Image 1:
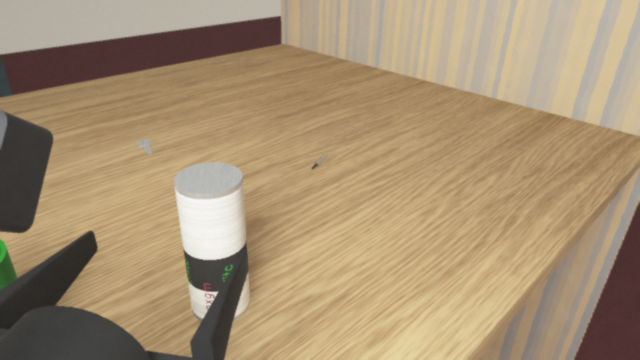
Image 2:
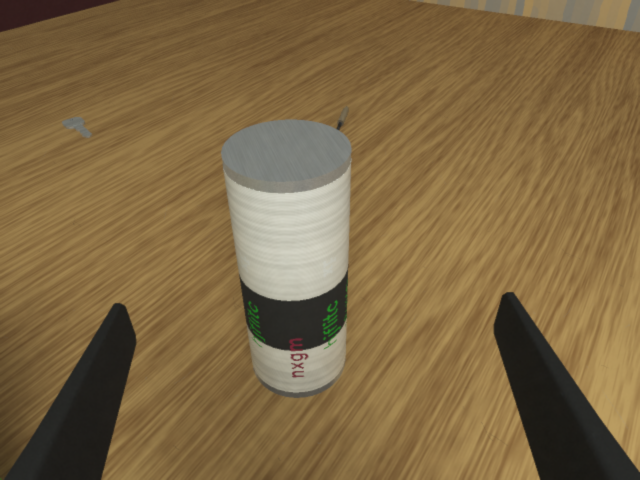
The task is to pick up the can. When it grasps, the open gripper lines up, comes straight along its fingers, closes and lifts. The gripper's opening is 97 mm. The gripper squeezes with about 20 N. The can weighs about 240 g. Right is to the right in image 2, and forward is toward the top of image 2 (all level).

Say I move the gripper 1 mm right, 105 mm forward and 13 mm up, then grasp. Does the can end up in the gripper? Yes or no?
No
